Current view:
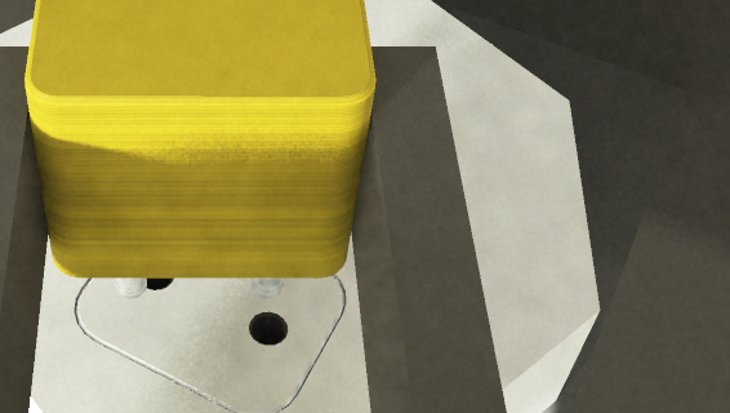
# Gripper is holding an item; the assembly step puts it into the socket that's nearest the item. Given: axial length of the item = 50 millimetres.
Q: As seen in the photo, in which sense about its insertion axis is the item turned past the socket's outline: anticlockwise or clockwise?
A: anticlockwise
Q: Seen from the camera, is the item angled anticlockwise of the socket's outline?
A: Yes
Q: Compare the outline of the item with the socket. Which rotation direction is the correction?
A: Clockwise
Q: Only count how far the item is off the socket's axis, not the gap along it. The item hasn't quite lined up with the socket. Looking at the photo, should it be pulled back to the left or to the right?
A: It should be pulled back to the right.
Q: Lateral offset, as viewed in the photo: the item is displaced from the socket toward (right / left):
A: Left
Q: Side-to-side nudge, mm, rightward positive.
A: 1.8 mm
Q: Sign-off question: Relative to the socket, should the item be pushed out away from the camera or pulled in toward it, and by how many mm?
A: Out away from the camera, 3.7 mm
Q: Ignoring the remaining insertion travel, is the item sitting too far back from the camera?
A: No.
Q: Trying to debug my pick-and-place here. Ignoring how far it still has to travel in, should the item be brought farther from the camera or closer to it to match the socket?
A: Farther
